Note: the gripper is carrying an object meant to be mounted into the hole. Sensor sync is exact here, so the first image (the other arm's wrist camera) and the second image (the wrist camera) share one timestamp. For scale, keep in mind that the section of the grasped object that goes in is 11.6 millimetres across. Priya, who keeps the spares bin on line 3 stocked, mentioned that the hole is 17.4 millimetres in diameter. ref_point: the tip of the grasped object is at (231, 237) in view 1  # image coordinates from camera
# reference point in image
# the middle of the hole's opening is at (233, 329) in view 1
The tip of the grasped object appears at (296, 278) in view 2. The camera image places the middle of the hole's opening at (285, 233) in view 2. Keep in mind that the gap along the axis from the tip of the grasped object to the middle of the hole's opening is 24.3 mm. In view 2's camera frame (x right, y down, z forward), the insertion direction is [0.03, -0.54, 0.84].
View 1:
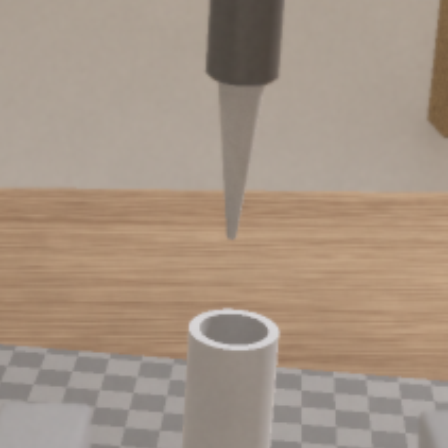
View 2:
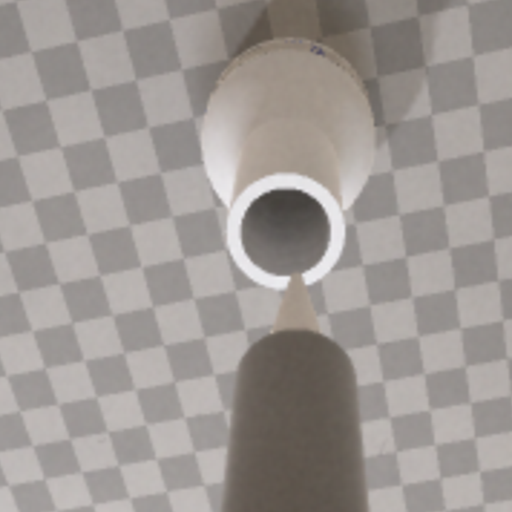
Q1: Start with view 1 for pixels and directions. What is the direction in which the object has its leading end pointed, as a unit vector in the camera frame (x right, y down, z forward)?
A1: [-0.06, 0.96, 0.28]
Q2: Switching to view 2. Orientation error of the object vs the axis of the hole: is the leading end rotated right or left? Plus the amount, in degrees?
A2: 0 degrees
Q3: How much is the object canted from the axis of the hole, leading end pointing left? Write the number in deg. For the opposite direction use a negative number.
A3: 0
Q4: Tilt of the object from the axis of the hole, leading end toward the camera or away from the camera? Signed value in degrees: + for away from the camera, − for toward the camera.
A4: 0
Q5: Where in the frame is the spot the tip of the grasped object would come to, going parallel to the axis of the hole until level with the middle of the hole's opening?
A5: (296, 232)
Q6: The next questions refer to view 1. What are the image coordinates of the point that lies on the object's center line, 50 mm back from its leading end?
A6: (244, 39)
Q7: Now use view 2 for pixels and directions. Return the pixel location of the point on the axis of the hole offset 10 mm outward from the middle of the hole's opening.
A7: (285, 251)
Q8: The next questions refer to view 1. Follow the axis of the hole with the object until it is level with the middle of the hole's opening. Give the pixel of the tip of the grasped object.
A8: (225, 327)
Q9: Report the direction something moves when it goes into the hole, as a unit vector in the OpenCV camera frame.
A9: [-0.06, 0.96, 0.28]
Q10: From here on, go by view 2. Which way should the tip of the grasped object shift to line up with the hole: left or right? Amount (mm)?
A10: left, 2.1 mm
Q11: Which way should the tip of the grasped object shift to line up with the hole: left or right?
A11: left
